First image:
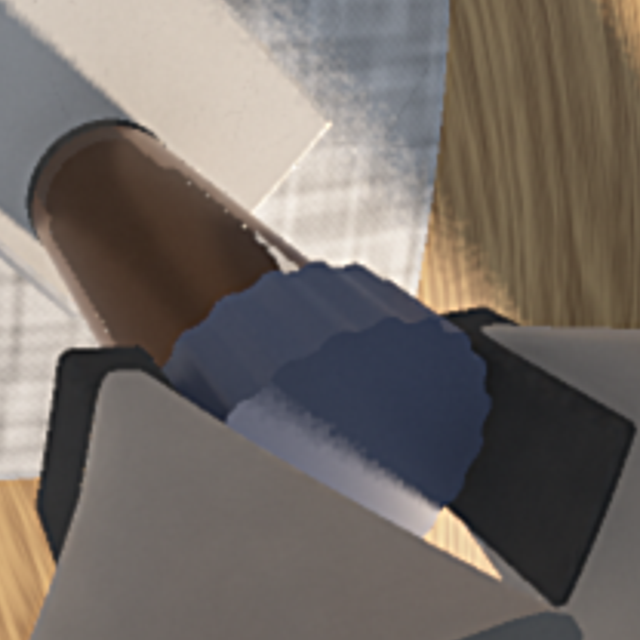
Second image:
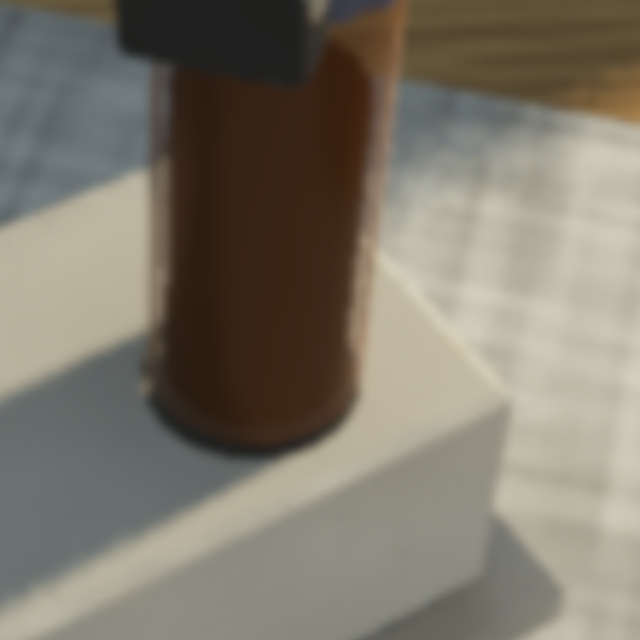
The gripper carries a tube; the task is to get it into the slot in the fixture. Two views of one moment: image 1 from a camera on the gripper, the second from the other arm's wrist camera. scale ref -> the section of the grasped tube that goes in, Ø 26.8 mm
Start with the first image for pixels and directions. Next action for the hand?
It's lined up and straight, so slide it straight in.
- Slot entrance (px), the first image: (103,195)
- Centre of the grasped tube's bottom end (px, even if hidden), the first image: (106,199)
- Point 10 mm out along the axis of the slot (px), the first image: (120,214)
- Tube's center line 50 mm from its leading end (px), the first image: (216,328)
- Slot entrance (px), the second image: (251,373)
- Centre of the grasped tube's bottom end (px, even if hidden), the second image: (254,365)
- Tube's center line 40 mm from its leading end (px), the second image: (269,130)
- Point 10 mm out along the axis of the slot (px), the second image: (254,319)
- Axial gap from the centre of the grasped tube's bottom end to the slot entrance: 1.5 mm
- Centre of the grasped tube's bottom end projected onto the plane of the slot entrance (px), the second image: (254,373)
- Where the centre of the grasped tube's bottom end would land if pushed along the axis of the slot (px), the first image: (104,197)
